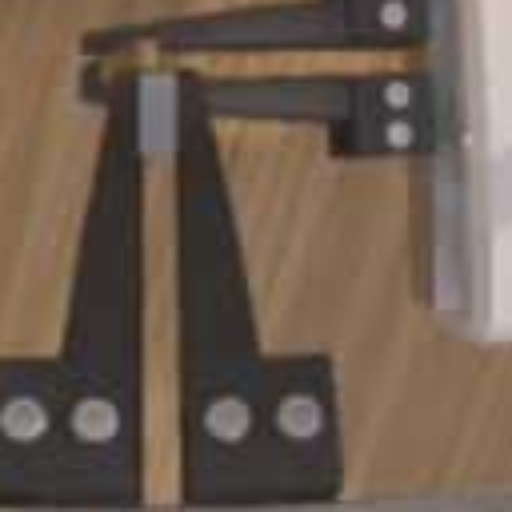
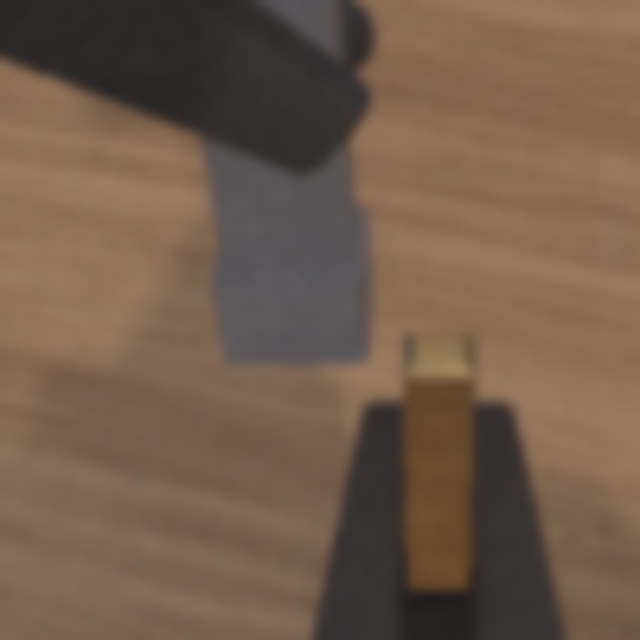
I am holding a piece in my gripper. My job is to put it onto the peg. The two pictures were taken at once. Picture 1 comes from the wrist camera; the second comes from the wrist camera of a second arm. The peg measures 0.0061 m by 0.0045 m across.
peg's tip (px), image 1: [150, 55]
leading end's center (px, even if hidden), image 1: [157, 114]
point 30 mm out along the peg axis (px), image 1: [193, 36]
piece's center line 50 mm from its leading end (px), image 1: [157, 114]
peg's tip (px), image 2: [438, 348]
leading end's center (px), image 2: [301, 325]
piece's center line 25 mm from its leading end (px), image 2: [268, 60]
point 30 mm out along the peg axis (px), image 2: [438, 96]
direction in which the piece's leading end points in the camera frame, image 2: [0.04, 0.68, 0.73]
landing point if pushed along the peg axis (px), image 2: [304, 350]
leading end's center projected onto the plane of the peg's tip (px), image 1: [153, 115]
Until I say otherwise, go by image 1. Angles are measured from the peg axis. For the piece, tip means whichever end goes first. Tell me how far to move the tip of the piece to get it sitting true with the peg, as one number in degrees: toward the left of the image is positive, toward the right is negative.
13°
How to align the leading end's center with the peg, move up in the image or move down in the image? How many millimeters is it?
up, 11.0 mm
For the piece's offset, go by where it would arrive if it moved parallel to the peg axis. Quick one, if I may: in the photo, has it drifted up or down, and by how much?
Down, 11.0 mm
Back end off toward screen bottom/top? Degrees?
Toward screen bottom, 3°
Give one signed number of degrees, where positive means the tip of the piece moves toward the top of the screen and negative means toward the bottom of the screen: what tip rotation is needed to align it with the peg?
-3
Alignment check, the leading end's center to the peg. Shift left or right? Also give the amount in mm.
left, 0.5 mm
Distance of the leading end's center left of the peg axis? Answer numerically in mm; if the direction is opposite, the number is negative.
-0.5
